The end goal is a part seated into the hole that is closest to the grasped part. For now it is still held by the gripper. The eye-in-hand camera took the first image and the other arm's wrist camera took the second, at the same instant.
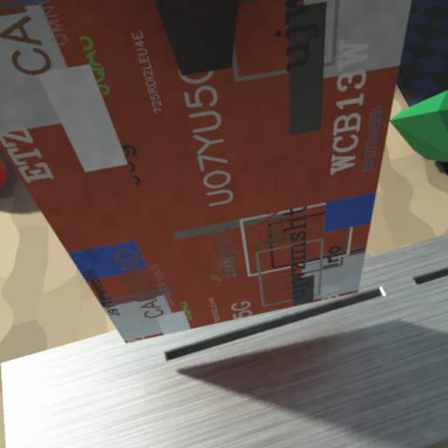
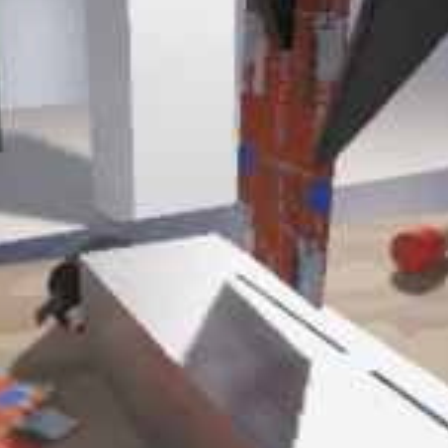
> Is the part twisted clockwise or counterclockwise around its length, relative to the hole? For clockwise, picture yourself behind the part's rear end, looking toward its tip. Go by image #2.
clockwise
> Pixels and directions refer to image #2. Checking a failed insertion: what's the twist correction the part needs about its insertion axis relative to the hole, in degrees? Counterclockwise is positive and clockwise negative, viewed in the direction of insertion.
5°
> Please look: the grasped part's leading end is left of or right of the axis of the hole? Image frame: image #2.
left
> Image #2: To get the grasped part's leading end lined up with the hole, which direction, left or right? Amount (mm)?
3.8 mm right
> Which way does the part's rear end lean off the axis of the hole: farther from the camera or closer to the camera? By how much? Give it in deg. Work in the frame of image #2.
1° farther
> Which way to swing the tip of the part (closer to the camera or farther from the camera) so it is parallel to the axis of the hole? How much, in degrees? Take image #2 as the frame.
1° farther
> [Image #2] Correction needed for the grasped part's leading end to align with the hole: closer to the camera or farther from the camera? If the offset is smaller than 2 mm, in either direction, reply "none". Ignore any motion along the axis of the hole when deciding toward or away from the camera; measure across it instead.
closer
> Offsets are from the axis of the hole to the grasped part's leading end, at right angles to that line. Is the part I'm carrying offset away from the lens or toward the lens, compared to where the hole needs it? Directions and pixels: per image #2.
It's offset away from the lens.
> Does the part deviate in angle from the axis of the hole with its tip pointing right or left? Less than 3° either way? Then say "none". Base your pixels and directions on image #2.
none
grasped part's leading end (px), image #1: (244, 316)
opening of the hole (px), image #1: (277, 322)
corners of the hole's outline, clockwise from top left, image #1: (166, 351), (379, 288), (382, 294), (168, 359)
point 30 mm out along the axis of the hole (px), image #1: (273, 247)
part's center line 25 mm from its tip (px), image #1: (231, 245)
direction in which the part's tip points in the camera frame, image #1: [0.03, 0.52, 0.85]
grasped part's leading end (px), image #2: (272, 274)
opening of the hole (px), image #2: (285, 309)
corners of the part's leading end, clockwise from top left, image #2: (234, 245), (237, 245), (319, 310), (316, 310)
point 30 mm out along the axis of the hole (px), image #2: (289, 201)
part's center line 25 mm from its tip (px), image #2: (278, 185)
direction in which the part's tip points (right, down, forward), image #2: [-0.01, 0.96, 0.29]
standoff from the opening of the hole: 7.2 mm
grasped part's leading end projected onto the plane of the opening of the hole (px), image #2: (271, 298)
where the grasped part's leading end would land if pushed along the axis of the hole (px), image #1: (247, 330)
